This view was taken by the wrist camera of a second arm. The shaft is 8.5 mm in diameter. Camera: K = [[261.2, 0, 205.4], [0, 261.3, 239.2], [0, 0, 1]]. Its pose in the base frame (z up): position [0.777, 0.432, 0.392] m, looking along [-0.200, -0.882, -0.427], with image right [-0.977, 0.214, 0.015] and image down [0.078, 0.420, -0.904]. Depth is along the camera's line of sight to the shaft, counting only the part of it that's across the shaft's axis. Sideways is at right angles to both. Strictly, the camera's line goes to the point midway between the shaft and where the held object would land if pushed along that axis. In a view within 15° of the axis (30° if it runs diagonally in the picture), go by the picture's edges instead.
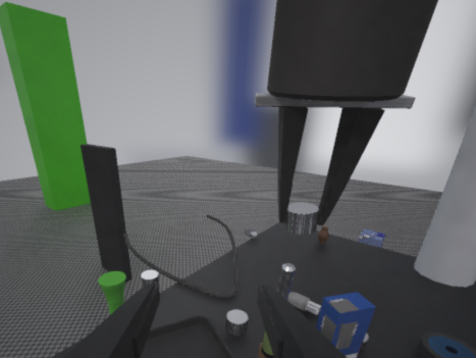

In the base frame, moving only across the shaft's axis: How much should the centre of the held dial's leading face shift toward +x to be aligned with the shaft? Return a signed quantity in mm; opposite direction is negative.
29.3

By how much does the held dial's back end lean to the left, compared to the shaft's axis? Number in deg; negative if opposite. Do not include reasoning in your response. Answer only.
6

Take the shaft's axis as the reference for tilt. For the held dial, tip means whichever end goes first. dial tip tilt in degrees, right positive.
6

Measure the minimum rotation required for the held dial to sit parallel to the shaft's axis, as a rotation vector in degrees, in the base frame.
[-5, -4, 1]

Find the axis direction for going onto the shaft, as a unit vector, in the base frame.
[-0.05, -0.14, -0.99]

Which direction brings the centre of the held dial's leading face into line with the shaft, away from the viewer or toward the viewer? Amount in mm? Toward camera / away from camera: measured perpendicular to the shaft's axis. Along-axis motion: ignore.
Toward, 49.1 mm
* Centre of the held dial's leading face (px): [300, 227]
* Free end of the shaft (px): [289, 265]
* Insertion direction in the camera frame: [0.00, 0.83, 0.56]
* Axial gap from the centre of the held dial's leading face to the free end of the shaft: 2.1 mm
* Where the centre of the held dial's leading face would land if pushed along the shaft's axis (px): [299, 229]
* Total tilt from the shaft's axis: 7°
